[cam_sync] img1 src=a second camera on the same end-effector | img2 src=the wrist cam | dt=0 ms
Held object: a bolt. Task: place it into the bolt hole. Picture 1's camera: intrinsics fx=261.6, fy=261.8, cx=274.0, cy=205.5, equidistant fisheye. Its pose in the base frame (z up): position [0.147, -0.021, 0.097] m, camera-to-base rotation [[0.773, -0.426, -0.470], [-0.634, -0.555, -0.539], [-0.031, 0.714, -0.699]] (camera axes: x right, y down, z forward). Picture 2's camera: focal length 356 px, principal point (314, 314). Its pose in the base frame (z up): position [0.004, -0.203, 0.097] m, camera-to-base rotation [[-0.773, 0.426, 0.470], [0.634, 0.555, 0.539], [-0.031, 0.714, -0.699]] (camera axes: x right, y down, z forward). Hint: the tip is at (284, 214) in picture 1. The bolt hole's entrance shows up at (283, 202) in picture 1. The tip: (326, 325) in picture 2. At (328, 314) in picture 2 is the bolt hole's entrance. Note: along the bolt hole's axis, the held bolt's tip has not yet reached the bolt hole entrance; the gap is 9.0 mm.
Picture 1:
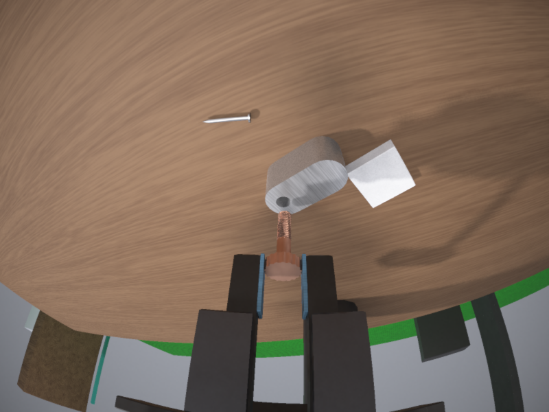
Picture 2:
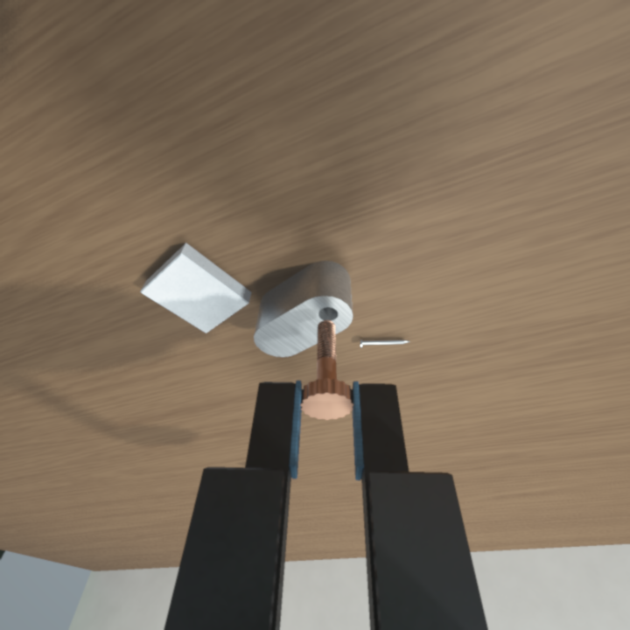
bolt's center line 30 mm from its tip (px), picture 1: (283, 256)
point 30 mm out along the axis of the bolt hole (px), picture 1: (282, 241)
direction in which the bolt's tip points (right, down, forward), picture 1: [0.05, -0.71, 0.71]
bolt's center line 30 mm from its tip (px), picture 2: (326, 384)
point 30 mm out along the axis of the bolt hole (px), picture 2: (327, 367)
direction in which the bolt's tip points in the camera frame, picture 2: [0.01, -0.72, 0.69]
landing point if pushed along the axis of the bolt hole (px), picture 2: (326, 311)
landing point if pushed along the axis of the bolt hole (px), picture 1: (284, 204)

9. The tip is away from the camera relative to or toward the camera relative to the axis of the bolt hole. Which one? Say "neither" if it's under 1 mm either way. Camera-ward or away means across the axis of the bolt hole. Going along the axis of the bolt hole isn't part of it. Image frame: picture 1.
away

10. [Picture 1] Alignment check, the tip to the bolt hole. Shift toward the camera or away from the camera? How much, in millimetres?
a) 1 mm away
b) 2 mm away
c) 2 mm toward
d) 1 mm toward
c

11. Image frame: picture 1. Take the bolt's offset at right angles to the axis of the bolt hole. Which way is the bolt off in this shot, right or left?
It's off to the right.
